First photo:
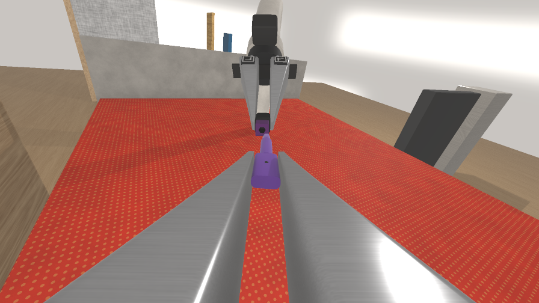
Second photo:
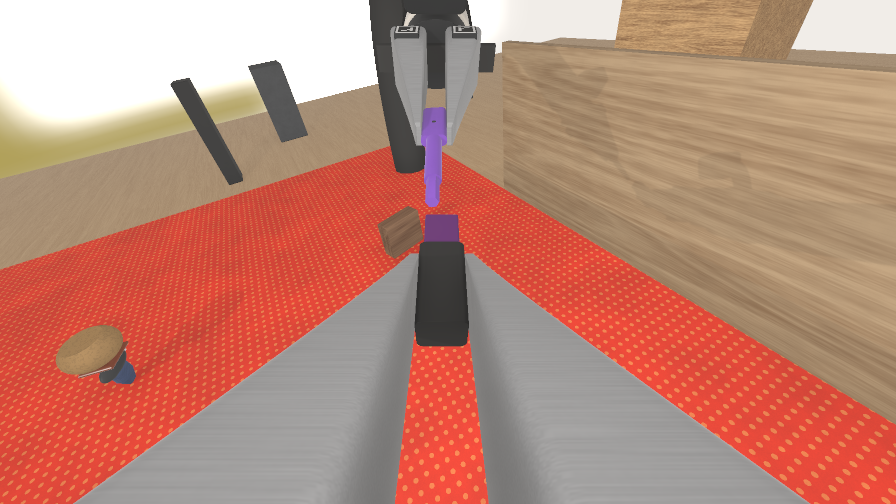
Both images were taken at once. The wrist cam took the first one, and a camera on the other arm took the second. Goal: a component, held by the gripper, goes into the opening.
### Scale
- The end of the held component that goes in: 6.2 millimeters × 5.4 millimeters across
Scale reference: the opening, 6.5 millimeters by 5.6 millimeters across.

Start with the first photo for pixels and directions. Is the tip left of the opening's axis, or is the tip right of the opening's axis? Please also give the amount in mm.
right, 4 mm
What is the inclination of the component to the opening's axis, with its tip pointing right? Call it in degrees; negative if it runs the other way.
0
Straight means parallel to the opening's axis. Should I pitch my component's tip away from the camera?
No.
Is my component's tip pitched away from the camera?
Yes.
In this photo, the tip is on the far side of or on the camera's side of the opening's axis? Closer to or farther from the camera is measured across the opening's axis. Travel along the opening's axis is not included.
far side
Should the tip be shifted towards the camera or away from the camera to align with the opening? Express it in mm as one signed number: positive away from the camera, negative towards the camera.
-1
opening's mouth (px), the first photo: (262,130)
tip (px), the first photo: (266,136)
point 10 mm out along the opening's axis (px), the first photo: (261,133)
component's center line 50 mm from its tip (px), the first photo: (266,158)
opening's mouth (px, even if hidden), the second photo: (441,225)
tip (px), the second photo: (432,202)
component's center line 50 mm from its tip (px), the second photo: (433,140)
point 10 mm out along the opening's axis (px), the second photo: (441,208)
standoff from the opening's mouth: 16 mm
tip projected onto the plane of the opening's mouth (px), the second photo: (431,227)
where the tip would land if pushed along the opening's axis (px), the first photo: (266,131)
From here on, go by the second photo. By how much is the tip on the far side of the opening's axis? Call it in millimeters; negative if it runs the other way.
2
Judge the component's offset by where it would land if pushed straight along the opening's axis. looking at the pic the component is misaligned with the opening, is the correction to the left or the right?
to the right
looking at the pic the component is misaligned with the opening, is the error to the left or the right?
to the left
